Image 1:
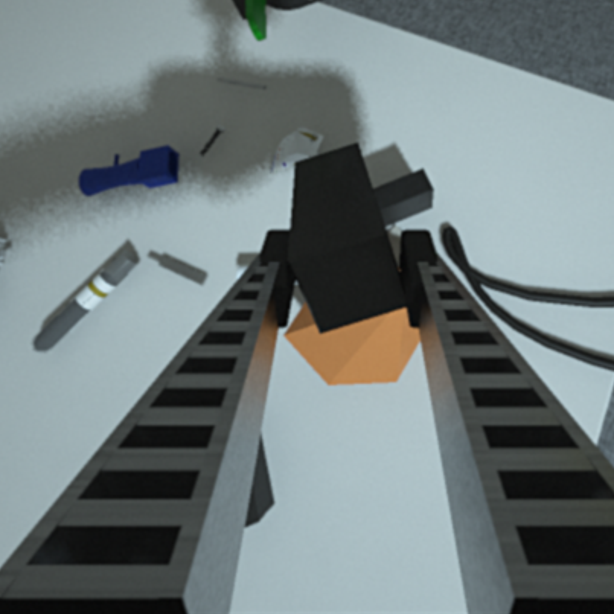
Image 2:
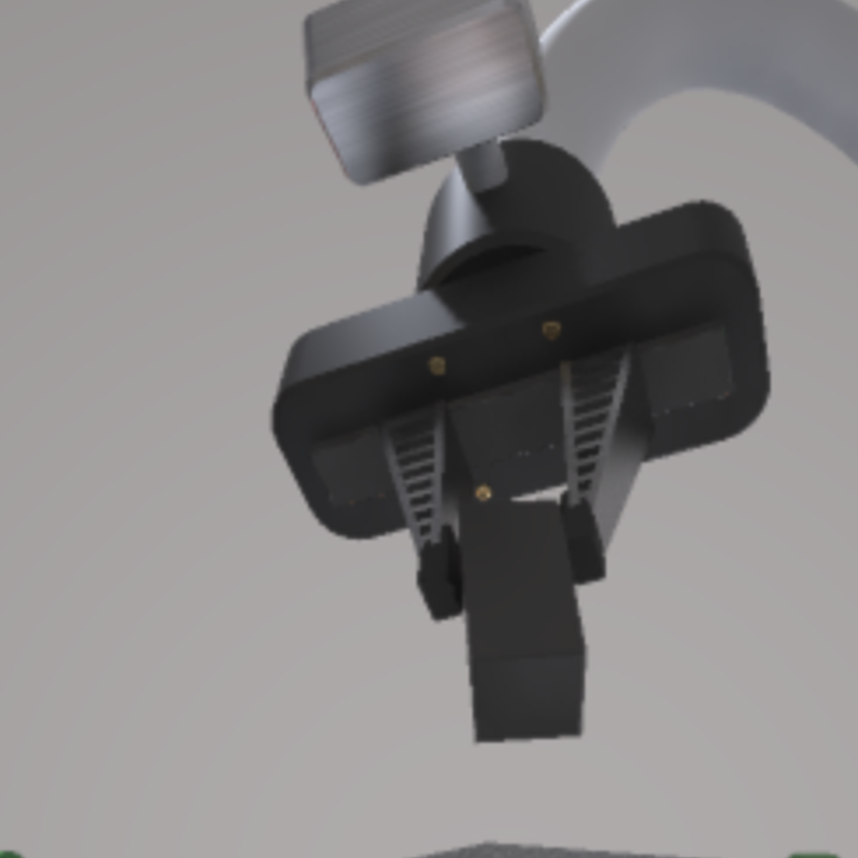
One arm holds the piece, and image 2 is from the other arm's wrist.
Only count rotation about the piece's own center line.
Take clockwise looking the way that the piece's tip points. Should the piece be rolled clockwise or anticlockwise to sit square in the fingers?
Clockwise
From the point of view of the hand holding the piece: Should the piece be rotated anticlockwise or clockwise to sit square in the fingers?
Clockwise
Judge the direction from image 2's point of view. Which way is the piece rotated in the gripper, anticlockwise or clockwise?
Clockwise
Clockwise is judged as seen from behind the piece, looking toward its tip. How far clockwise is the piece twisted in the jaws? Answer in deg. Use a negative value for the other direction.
-17
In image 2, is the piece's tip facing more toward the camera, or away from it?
Toward
